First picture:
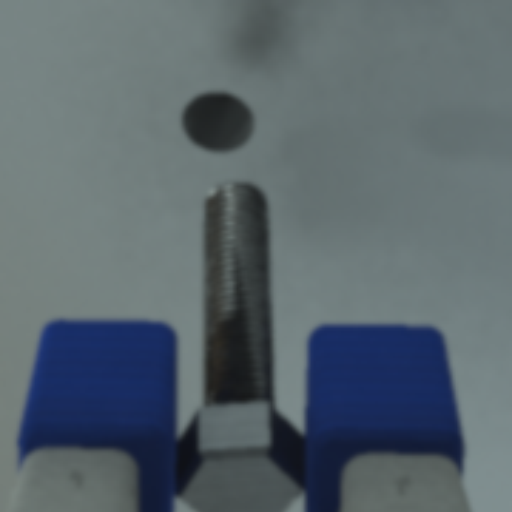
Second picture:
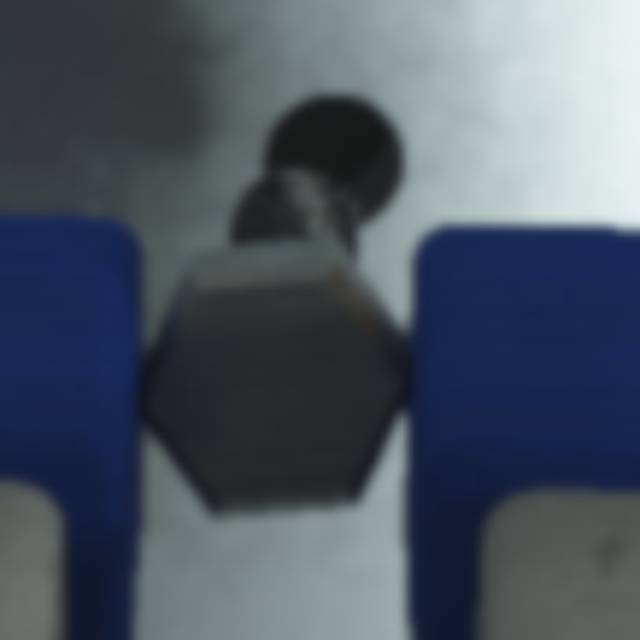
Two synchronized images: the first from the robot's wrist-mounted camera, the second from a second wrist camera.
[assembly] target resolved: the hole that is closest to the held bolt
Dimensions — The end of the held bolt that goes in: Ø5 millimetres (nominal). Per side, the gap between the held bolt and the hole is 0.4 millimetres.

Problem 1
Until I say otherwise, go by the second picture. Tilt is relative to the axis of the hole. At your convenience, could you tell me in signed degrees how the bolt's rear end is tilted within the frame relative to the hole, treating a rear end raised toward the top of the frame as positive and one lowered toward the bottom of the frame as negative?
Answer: +3°
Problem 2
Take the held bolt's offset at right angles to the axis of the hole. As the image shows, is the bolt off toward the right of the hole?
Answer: No
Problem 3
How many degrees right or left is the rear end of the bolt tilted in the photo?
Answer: 5° left.
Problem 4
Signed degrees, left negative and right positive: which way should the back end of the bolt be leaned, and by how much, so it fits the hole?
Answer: +5°
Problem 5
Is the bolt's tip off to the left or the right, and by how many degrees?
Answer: The right, 5°
